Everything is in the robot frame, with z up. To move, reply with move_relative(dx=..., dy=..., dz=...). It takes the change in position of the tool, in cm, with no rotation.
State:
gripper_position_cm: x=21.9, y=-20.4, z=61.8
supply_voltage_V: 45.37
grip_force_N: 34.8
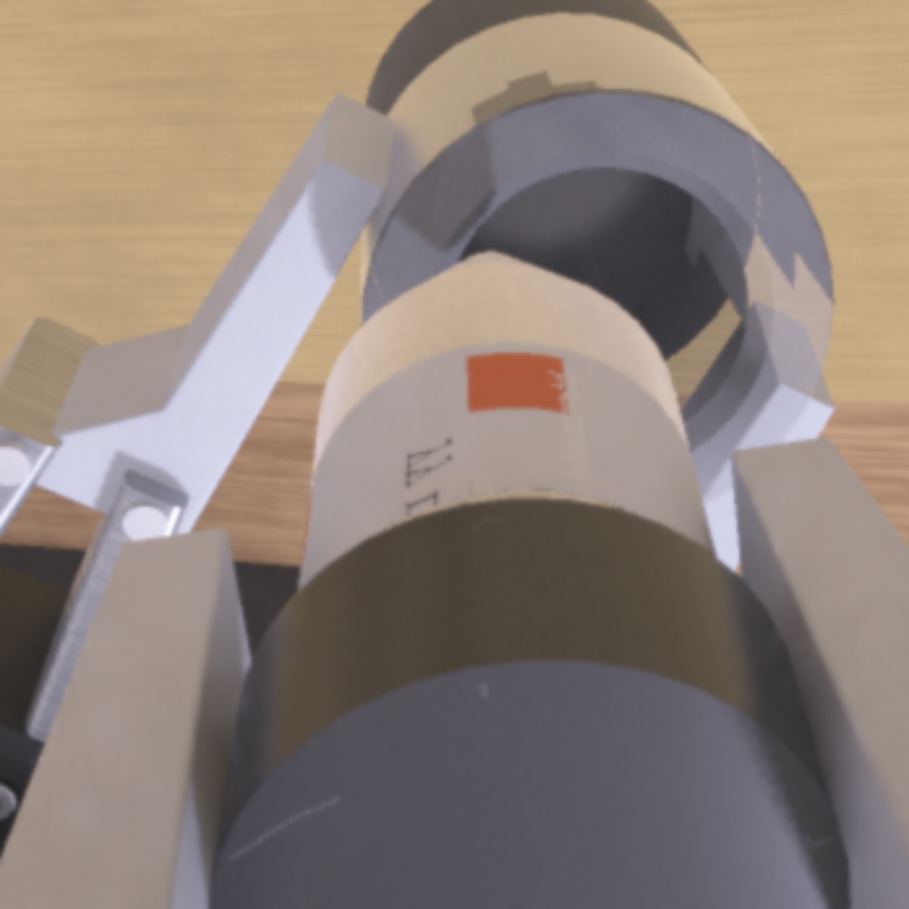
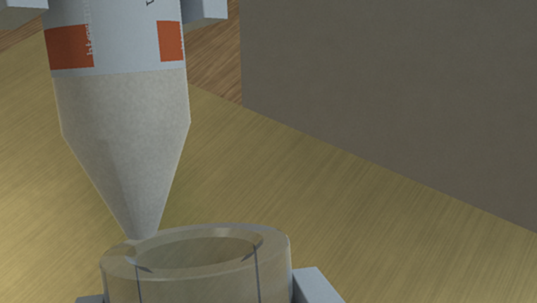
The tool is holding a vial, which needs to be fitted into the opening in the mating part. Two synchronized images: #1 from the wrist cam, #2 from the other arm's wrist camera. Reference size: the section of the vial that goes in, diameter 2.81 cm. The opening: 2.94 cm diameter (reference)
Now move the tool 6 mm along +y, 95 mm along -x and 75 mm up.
move_relative(dx=-9.5, dy=0.6, dz=7.5)
